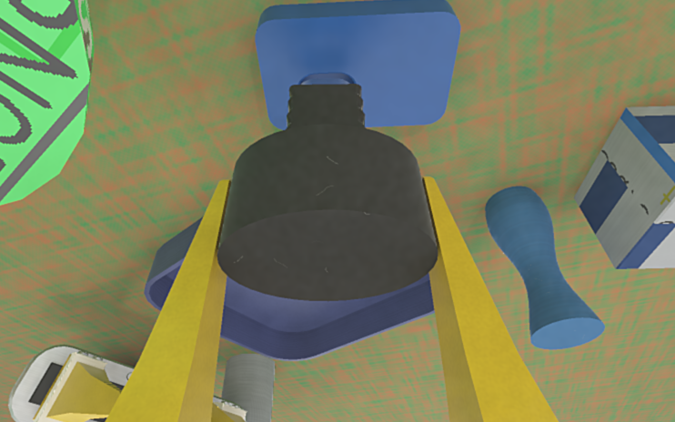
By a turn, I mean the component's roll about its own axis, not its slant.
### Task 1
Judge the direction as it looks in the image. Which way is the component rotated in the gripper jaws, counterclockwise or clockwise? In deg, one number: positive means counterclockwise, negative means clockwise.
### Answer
0
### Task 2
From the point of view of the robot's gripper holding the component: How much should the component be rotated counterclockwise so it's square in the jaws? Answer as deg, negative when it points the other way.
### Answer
0
